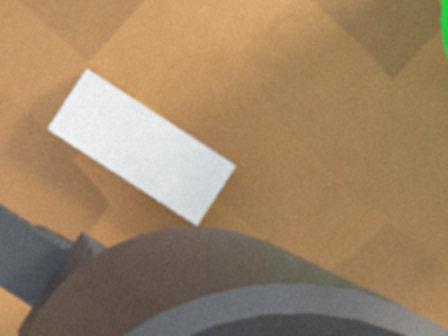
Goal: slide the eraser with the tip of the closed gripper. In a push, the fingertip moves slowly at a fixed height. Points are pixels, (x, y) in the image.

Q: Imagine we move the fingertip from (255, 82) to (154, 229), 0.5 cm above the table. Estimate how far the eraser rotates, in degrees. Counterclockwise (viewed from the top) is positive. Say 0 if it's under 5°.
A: -58
